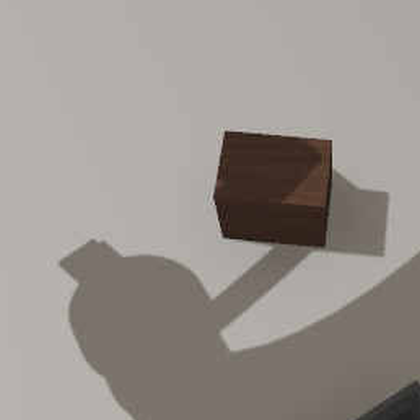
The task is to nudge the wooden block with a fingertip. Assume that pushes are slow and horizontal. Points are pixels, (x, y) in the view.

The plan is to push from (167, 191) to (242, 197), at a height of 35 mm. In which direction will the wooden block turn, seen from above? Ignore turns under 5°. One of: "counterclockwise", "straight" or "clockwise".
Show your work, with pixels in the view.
In the view, it goes mostly right.
The center of mass is at (275, 190). Projected to the push's height, it's at (275, 183).
The push's line passes below the center of mass.
Pushing right, below the center of mass, turns it counterclockwise.
Answer: counterclockwise
